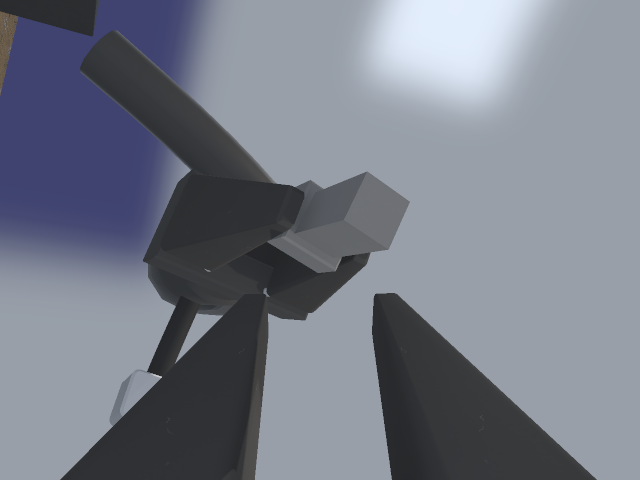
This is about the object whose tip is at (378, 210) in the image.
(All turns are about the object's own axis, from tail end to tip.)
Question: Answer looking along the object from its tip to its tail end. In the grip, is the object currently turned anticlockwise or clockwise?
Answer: clockwise
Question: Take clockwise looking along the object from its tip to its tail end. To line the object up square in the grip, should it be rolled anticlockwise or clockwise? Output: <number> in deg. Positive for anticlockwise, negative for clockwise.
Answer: 6.4
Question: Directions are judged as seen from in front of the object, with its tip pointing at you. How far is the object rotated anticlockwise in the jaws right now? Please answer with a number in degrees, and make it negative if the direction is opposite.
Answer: -6.4
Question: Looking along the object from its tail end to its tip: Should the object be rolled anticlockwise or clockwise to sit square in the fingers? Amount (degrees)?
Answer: clockwise, 6.4 degrees
